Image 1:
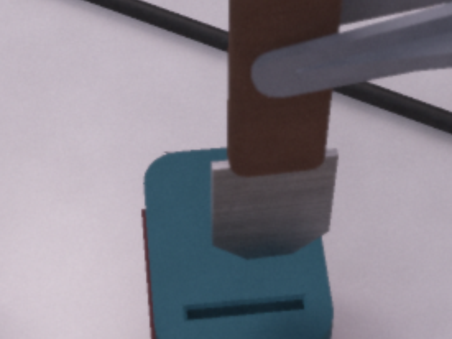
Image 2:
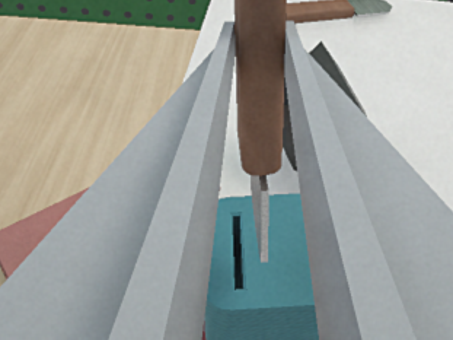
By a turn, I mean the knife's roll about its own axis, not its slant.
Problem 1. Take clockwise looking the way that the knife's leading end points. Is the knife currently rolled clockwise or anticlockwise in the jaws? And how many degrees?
Anticlockwise, 7 degrees
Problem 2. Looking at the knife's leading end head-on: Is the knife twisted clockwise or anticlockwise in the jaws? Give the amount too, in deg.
Clockwise, 7 degrees
